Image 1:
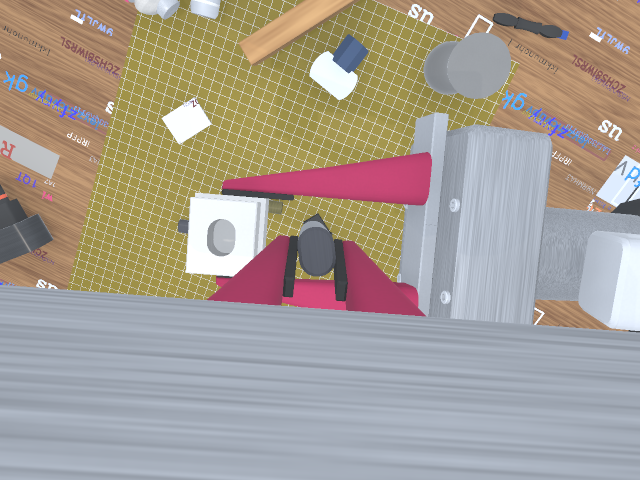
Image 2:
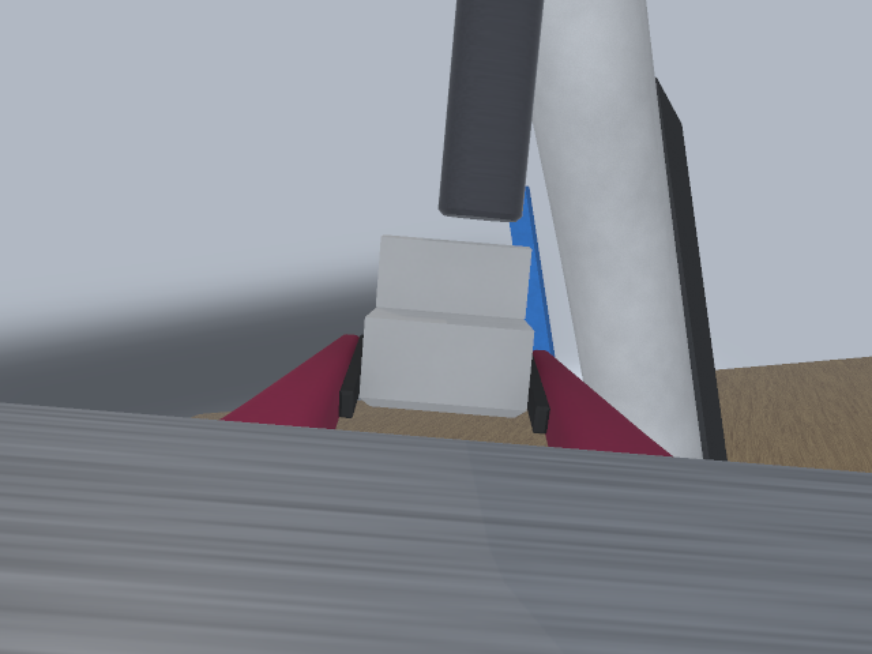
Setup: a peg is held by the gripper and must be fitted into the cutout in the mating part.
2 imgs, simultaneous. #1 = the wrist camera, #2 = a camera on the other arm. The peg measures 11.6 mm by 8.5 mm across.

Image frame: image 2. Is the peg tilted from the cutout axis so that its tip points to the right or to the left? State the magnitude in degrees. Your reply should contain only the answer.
0°
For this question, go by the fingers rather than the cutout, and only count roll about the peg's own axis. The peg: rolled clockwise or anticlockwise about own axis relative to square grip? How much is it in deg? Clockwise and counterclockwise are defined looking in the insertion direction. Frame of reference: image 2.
Anticlockwise, 11°
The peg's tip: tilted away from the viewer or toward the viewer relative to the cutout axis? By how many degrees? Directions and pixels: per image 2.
0°
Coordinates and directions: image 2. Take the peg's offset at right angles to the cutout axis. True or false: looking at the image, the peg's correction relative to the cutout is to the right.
False
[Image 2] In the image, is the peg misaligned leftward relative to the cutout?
No
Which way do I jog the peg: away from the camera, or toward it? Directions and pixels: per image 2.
away
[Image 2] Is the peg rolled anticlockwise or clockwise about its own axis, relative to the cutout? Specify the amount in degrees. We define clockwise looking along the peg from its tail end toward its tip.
Anticlockwise, 11°
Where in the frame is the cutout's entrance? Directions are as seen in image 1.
(221, 237)
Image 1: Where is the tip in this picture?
(313, 238)
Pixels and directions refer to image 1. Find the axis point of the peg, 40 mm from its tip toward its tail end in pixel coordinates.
(316, 249)
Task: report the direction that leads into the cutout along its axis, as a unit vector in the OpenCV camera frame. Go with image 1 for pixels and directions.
[-0.02, -0.07, 1.00]
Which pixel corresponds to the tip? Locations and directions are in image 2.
(479, 218)
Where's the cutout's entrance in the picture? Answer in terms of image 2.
(454, 242)
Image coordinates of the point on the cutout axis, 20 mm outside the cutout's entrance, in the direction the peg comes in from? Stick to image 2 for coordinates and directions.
(464, 128)
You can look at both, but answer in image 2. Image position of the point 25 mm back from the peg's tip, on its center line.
(497, 27)
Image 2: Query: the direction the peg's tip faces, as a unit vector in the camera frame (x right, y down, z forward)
[-0.09, 0.99, 0.10]
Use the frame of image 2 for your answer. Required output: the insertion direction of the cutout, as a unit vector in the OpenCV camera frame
[-0.08, 0.99, 0.10]
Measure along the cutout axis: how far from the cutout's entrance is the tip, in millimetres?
2.7 mm
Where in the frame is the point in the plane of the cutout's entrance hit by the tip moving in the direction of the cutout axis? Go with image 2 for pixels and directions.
(477, 238)
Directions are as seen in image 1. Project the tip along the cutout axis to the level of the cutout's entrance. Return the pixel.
(313, 238)
